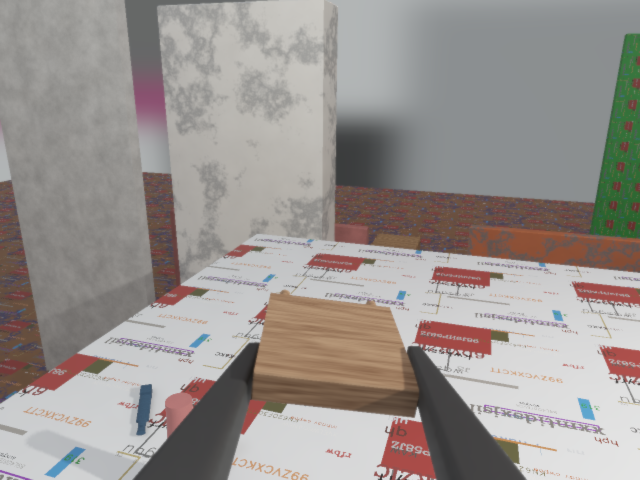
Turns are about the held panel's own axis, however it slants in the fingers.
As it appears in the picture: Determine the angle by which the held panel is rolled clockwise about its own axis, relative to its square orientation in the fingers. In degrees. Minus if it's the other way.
+8
